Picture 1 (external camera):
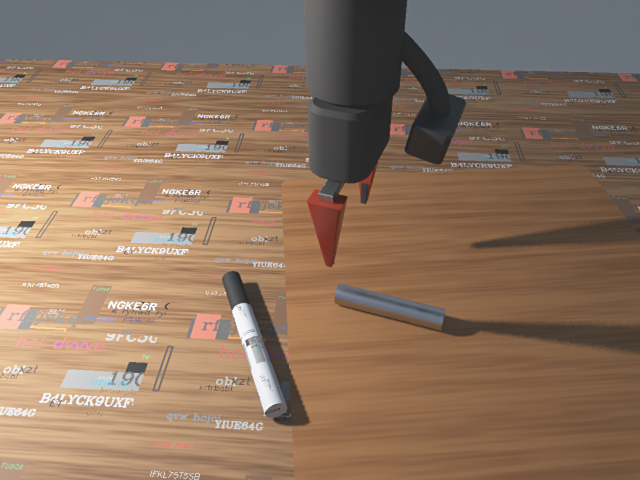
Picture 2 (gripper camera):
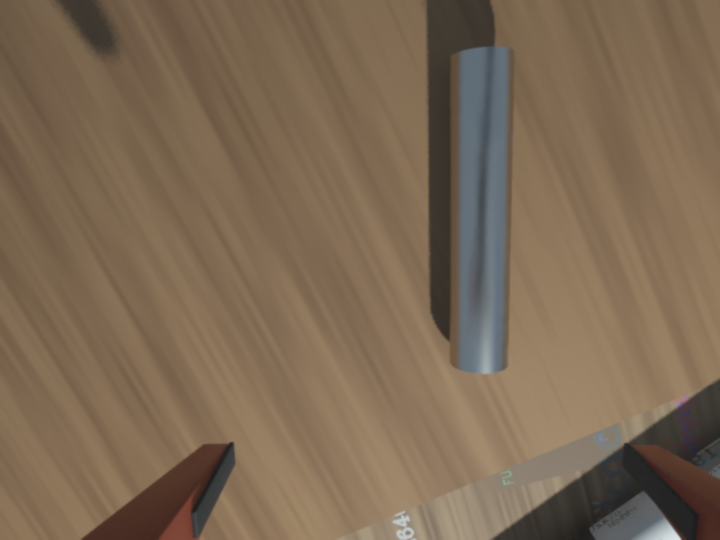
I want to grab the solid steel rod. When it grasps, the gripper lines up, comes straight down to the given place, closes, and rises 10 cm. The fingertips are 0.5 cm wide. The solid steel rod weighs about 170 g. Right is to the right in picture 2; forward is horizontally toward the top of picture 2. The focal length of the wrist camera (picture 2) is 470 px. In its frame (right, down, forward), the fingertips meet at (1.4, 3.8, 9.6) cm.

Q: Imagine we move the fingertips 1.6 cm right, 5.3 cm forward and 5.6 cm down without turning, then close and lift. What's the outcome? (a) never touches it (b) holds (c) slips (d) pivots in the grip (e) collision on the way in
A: b
